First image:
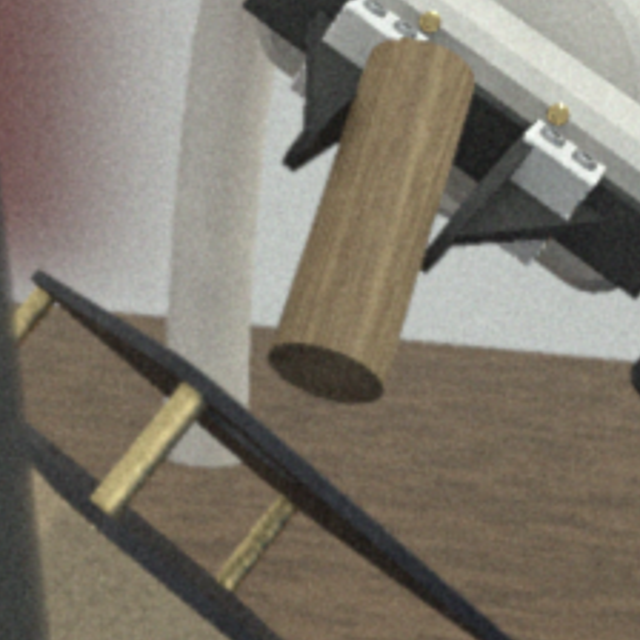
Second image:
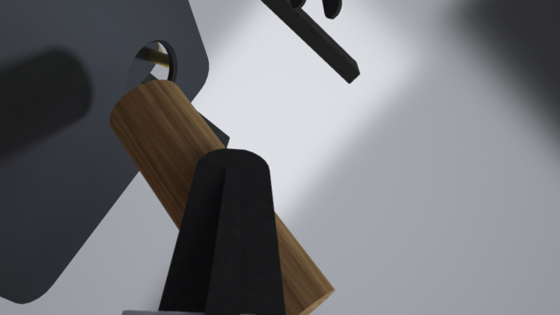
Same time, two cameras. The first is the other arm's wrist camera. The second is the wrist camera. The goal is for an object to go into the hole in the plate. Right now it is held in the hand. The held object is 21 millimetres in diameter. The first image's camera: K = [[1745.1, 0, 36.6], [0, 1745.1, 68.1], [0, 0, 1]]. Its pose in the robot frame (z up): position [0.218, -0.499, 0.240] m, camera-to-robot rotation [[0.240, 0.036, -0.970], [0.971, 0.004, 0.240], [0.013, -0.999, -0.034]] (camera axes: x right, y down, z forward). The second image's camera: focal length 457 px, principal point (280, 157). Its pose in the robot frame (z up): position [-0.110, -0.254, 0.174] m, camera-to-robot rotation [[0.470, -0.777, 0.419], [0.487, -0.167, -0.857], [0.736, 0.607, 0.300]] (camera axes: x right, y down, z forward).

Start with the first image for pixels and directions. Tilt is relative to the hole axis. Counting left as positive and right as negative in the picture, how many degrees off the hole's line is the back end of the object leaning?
18.3°
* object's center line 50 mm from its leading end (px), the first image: (398, 143)
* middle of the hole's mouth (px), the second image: (153, 77)
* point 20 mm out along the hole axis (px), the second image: (204, 96)
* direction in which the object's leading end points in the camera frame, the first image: [-0.36, 0.79, -0.50]
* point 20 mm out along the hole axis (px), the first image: (327, 330)
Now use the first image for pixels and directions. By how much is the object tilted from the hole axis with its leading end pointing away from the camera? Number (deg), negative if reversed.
-20.1
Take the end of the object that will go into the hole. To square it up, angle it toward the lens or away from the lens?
Away from the lens
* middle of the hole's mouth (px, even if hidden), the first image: (251, 425)
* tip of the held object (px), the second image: (146, 109)
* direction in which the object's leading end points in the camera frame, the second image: [-0.60, -0.72, 0.35]
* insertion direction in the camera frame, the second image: [-0.88, -0.35, 0.33]
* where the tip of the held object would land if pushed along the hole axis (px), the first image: (267, 447)
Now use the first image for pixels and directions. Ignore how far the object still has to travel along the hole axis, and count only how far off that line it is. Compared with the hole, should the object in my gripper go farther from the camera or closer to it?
It should go closer to the camera.
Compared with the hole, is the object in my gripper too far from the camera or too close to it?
It's too far from the camera.
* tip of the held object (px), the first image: (325, 373)
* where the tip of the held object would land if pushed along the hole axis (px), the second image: (101, 90)
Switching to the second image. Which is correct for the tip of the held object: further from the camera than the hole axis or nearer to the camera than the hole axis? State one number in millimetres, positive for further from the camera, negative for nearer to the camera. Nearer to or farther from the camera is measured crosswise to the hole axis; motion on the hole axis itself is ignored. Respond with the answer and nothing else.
-19.7
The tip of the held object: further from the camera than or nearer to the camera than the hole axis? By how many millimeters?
nearer, 19.7 mm
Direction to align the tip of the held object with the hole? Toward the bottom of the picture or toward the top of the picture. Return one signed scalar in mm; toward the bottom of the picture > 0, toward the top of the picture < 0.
-9.5
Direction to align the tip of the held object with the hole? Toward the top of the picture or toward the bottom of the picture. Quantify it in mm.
up, 9.5 mm
